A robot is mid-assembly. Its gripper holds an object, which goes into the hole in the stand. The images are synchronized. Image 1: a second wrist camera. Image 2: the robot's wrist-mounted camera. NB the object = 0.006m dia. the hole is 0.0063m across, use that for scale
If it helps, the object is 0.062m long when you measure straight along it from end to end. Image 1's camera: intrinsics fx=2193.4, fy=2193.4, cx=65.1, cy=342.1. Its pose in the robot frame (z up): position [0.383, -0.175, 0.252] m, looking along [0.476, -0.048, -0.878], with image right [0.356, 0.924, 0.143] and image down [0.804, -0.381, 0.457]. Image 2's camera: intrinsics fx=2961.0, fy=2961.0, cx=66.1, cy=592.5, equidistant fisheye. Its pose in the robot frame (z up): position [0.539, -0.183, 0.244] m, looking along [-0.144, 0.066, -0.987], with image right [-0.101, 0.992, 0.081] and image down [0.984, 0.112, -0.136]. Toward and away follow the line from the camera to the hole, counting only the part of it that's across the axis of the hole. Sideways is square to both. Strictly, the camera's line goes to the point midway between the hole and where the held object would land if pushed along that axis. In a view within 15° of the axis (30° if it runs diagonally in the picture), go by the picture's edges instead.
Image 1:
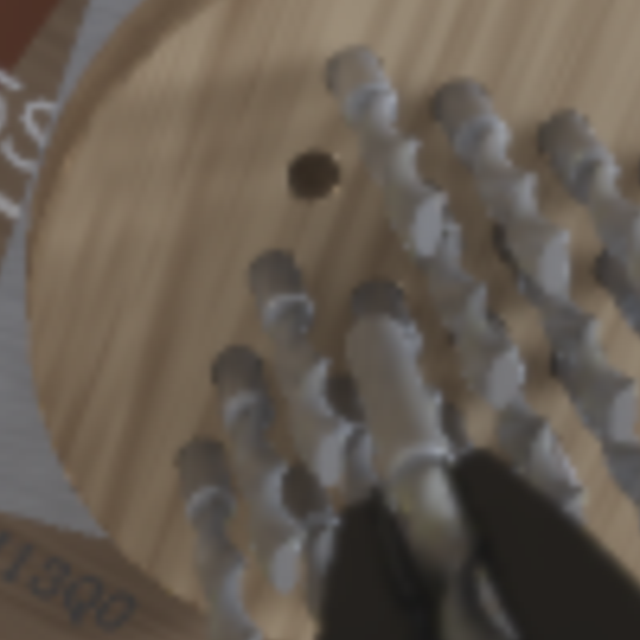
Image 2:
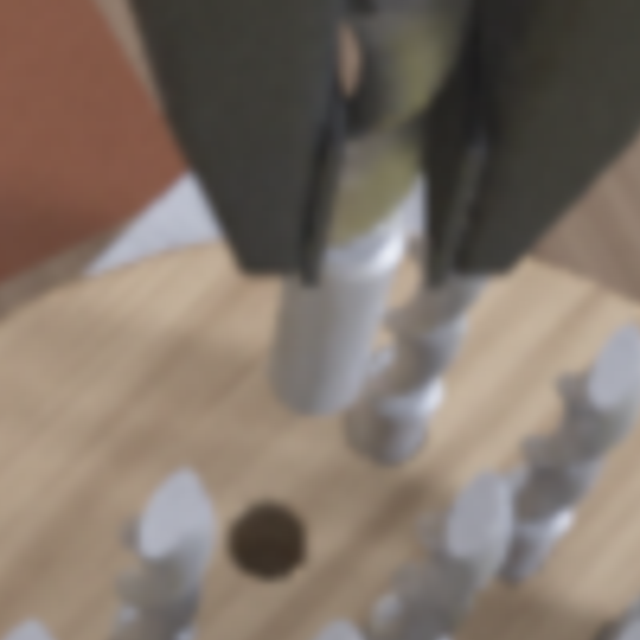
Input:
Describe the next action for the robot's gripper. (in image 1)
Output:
It's lined up and straight, so push it straight in.

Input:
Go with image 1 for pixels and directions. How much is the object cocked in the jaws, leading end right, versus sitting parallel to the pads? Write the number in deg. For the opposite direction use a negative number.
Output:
1
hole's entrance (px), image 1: [313, 177]
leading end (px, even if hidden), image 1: [373, 340]
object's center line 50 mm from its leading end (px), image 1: [469, 615]
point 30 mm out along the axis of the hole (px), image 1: [352, 280]
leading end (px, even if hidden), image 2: [314, 373]
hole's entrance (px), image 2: [268, 541]
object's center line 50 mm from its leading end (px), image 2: [387, 63]
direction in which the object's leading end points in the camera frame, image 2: [0.01, 0.22, 0.98]
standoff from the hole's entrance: 44.7 mm
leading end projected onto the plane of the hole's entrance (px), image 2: [267, 541]
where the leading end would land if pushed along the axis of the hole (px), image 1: [312, 177]

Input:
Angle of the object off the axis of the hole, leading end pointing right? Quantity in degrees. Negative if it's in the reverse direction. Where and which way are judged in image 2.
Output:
1
